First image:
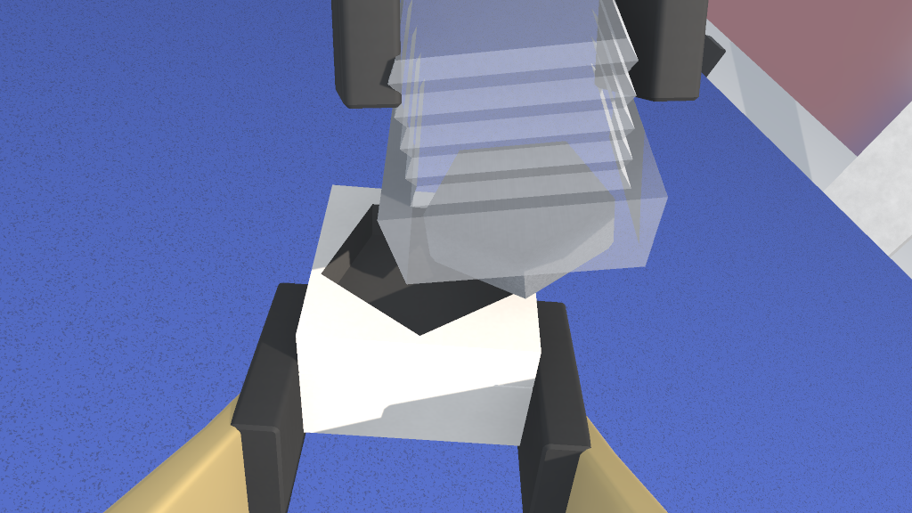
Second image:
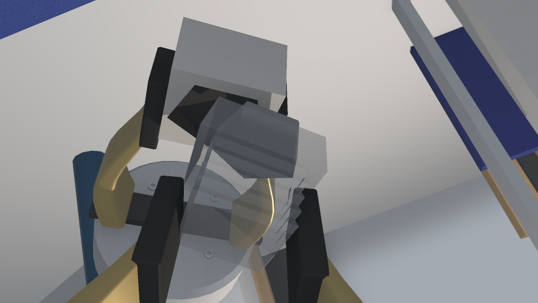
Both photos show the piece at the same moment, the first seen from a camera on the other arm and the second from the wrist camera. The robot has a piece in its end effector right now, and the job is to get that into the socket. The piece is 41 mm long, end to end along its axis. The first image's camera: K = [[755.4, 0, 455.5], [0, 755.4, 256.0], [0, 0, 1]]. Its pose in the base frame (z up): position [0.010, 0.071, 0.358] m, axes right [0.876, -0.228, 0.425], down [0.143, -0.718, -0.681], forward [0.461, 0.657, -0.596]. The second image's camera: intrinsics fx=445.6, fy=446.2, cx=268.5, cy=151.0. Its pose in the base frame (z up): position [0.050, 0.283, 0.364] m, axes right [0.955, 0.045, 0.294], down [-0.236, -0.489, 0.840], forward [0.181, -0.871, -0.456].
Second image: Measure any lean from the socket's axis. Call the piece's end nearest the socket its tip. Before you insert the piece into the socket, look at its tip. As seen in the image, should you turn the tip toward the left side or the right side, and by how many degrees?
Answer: The left side, 11 degrees

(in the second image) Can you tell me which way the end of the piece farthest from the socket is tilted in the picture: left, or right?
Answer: Left

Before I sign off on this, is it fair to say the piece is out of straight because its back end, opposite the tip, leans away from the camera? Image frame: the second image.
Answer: No

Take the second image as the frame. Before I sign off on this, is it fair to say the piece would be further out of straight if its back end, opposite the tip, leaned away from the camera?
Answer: No
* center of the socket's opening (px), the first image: (425, 259)
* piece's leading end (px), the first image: (519, 237)
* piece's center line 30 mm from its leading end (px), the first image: (509, 75)
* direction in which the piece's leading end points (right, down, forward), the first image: [0.10, 0.75, 0.65]
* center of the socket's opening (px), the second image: (217, 118)
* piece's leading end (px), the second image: (262, 132)
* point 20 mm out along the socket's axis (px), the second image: (210, 168)
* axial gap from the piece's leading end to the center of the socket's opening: 4 mm
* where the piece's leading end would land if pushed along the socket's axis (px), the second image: (263, 123)
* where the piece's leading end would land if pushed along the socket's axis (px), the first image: (516, 254)

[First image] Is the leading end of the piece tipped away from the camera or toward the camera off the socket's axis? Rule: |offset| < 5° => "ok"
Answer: ok

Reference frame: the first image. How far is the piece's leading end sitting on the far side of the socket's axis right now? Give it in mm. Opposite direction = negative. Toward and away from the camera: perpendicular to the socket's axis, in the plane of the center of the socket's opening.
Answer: 4

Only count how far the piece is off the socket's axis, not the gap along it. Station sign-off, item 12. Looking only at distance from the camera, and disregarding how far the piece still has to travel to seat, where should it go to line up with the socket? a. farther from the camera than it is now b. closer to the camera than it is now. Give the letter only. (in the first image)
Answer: b

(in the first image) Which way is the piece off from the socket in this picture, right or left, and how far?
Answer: Right, 15 mm
